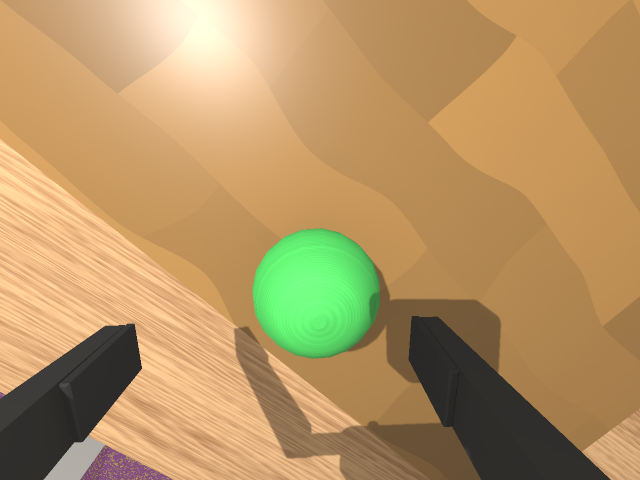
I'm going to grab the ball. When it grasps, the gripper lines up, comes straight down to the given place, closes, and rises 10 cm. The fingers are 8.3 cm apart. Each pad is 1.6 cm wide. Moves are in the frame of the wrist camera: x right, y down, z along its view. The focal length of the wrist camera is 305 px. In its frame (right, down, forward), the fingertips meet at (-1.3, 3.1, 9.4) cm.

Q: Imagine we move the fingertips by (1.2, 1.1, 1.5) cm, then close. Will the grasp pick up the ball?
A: No.
